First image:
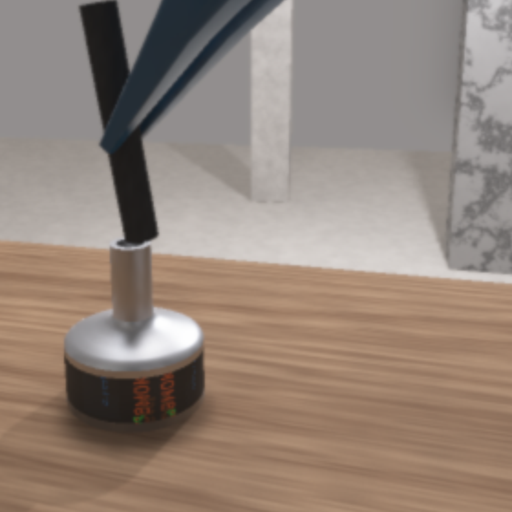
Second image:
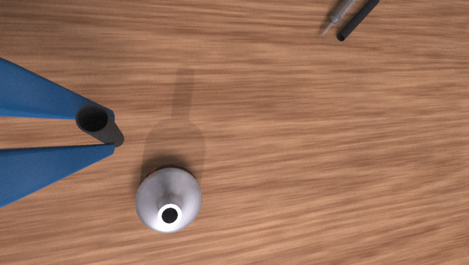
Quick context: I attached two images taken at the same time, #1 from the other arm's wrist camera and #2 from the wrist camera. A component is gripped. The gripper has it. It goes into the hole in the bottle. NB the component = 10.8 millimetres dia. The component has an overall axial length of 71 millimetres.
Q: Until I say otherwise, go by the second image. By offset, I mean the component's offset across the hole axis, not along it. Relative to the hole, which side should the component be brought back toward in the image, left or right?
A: Right
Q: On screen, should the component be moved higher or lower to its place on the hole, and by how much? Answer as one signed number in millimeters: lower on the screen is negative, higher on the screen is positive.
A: -57.8 mm
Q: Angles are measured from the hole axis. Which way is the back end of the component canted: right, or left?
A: It's canted right.
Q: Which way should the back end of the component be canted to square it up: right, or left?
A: It should be canted left.
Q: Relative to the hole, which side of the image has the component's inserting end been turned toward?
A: Left
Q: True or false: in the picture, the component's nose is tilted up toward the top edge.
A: False
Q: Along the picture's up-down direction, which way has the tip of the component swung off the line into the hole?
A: Downward
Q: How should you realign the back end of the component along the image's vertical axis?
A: Tilt it down
